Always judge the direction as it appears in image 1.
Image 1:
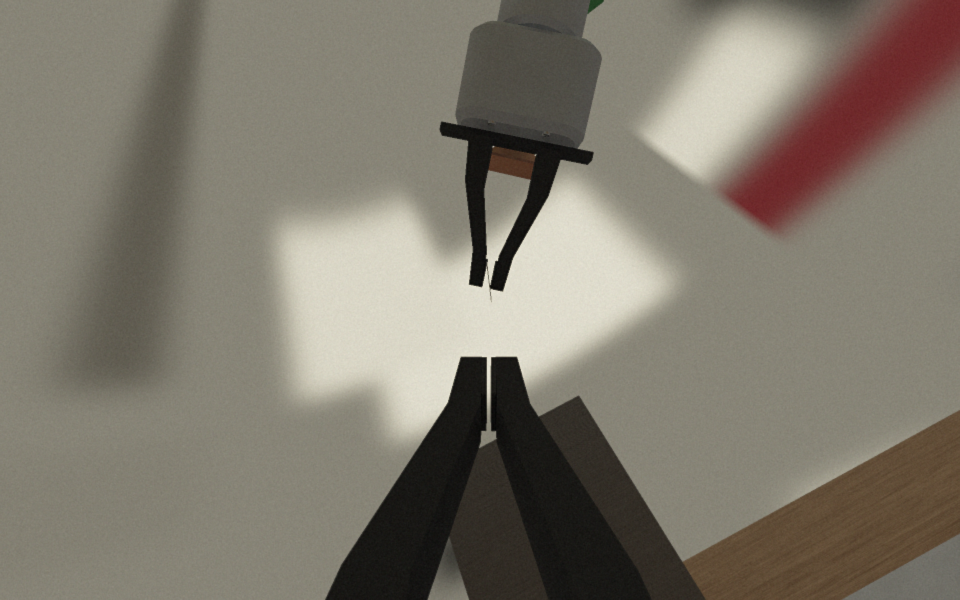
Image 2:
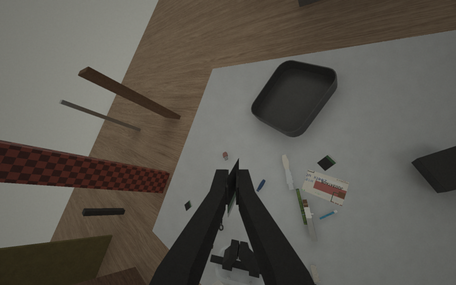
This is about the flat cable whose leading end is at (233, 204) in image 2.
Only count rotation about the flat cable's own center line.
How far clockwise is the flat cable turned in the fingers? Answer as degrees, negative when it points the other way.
-19
